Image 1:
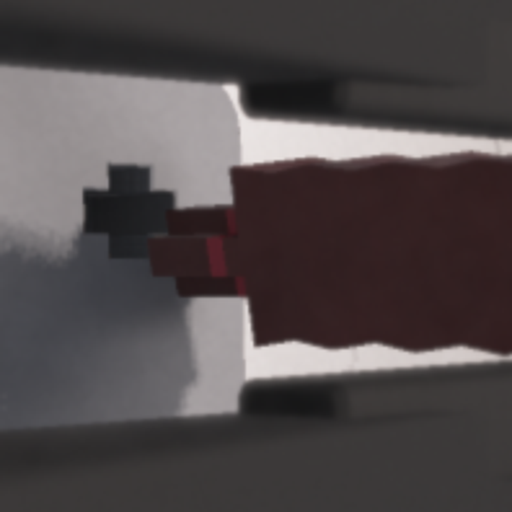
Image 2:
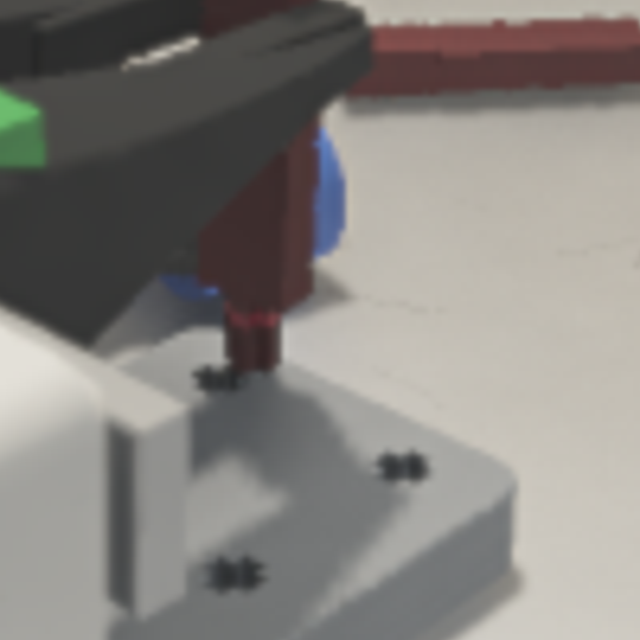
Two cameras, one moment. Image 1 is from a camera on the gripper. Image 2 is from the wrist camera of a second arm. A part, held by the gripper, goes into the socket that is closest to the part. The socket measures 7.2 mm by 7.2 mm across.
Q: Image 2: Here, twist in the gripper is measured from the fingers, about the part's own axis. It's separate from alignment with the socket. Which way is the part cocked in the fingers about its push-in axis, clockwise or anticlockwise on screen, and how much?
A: anticlockwise, 9.0°
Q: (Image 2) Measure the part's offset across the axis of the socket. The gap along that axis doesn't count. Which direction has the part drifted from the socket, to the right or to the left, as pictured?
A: It has drifted to the right.
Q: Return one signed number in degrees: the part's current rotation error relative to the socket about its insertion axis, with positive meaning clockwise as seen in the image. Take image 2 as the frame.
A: -9.0
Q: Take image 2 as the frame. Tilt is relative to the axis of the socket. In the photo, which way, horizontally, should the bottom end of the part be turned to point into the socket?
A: Right
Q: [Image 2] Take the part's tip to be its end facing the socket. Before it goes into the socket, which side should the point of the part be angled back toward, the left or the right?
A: It should be angled back toward the right.
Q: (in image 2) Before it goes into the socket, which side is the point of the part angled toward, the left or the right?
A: It's angled toward the left.
